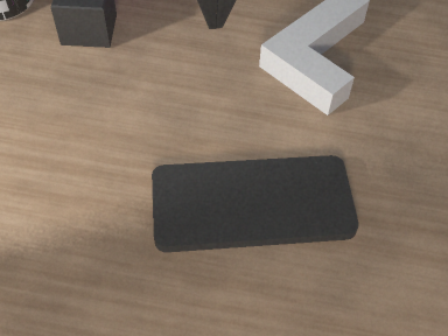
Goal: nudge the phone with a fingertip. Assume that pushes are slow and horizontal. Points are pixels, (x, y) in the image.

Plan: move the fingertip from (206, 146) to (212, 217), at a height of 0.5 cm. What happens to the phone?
It slides, and turns counterclockwise by about 30° (seen from above).
